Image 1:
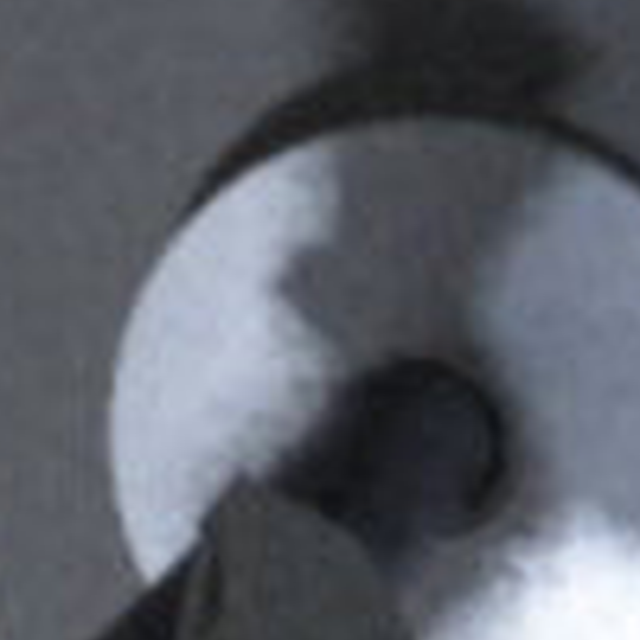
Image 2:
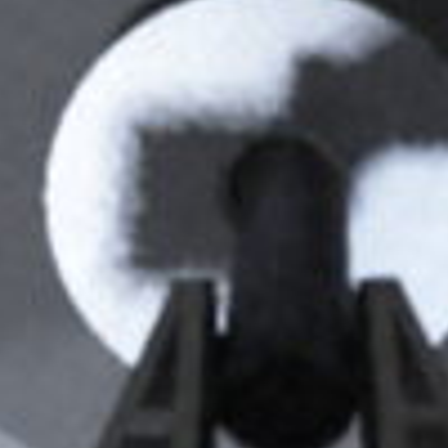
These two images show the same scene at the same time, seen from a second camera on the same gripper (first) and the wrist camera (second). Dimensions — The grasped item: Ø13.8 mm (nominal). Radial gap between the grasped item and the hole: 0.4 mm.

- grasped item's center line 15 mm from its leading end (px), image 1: [357, 505]
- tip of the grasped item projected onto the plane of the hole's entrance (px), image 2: [294, 185]
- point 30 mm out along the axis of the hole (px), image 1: [295, 570]
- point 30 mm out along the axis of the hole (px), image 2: [281, 273]
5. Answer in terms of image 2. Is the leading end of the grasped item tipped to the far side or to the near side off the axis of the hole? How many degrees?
near side, 2°
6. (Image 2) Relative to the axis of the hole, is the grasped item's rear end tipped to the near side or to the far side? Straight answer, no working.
far side
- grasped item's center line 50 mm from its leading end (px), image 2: [286, 375]
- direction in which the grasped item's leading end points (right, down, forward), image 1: [0.32, -0.13, 0.94]
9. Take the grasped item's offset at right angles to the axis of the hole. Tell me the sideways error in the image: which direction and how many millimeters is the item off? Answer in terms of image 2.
Right, 1.8 mm
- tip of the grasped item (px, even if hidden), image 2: [295, 194]
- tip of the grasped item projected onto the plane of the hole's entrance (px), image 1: [426, 425]
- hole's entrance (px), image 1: [419, 444]
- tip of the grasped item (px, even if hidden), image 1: [413, 438]
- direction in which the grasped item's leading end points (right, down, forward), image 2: [0.00, -0.28, 0.96]
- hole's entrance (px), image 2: [281, 190]
